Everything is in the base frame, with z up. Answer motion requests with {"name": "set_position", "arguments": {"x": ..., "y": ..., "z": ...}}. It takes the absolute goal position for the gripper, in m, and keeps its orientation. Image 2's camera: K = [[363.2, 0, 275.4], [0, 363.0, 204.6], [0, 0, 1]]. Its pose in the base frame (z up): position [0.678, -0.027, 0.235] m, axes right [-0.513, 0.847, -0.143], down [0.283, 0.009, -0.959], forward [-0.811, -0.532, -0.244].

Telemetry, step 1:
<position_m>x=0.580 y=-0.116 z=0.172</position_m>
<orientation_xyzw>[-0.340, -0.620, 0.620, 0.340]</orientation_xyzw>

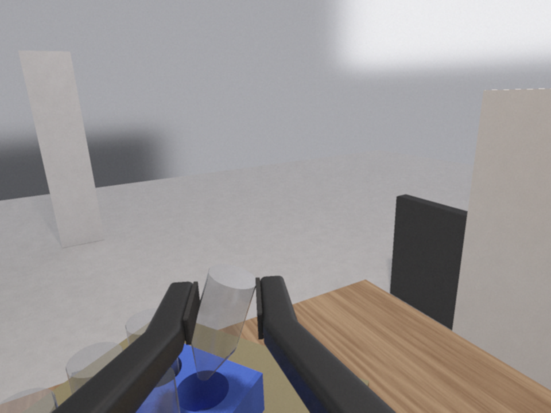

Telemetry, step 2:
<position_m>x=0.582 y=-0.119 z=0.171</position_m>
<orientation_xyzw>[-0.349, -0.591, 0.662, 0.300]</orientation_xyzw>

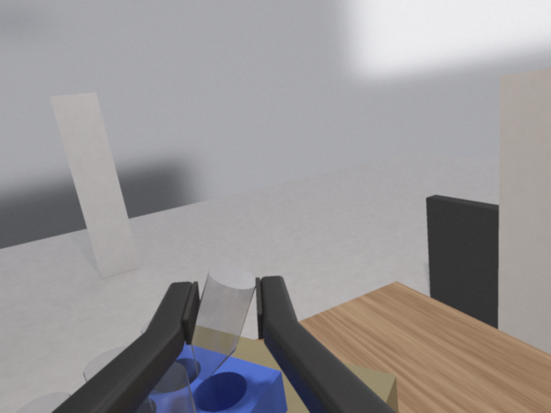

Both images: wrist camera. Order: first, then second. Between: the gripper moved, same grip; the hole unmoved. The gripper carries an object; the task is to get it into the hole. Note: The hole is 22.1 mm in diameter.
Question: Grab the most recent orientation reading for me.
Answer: [-0.349, -0.591, 0.662, 0.300]
